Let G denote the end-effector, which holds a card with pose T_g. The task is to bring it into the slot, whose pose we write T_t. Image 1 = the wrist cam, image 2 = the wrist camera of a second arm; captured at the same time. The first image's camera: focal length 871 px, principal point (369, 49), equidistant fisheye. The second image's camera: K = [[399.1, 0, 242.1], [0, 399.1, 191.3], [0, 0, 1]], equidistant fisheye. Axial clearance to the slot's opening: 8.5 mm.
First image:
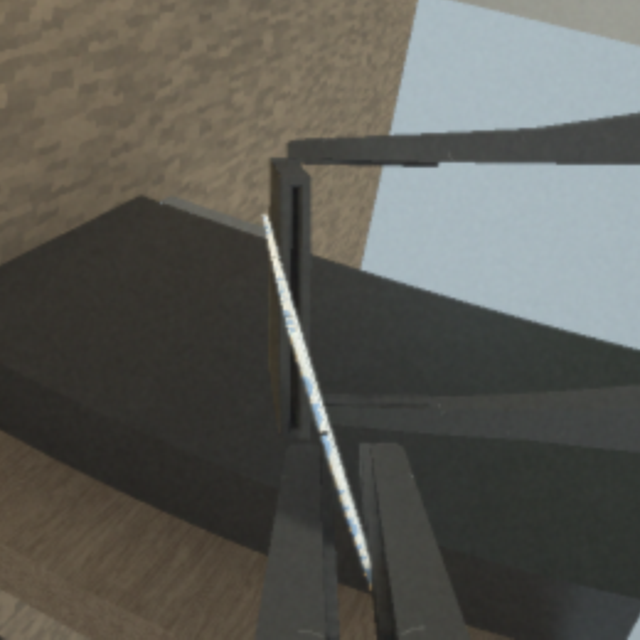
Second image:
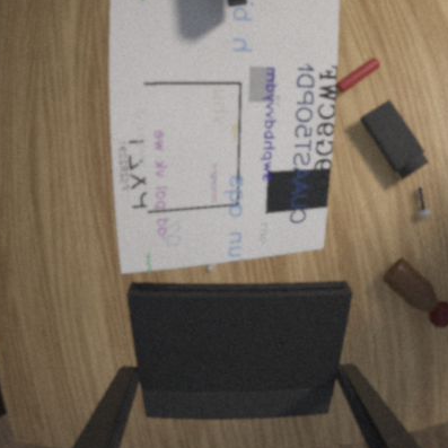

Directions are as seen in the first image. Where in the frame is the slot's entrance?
(294, 313)
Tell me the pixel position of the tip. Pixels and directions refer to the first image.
(300, 339)
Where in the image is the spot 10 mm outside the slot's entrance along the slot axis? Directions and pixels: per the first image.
(298, 326)
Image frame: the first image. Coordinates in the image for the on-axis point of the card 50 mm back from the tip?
(326, 430)
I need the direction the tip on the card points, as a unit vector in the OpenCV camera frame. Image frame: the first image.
[-0.15, 0.04, 0.99]
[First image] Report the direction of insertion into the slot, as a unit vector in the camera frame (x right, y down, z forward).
[-0.16, 0.04, 0.99]
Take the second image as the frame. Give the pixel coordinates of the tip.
(229, 261)
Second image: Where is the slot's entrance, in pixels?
(241, 288)
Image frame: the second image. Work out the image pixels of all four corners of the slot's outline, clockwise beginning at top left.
(140, 286), (338, 284), (339, 287), (139, 289)
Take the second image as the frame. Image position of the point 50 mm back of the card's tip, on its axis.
(232, 55)
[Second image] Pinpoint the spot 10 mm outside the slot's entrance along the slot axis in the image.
(241, 255)
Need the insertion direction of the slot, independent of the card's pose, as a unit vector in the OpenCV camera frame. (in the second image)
[-0.02, 0.96, 0.29]
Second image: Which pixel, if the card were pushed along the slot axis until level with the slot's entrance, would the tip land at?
(228, 290)
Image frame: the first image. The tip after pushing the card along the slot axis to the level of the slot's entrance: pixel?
(297, 328)
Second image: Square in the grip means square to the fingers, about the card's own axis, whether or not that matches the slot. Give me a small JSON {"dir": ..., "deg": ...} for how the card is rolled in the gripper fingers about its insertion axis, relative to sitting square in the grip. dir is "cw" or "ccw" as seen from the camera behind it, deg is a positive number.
{"dir": "ccw", "deg": 16}
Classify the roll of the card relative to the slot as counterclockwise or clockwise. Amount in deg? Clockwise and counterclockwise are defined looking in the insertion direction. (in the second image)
counterclockwise, 16°
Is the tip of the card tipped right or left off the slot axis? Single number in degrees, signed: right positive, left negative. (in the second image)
0
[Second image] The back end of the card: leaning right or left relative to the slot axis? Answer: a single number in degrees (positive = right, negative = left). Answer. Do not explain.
0
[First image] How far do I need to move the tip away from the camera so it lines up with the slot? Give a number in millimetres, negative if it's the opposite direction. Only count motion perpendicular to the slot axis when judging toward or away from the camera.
-3.3
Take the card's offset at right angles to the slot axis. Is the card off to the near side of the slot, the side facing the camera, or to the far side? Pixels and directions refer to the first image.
far
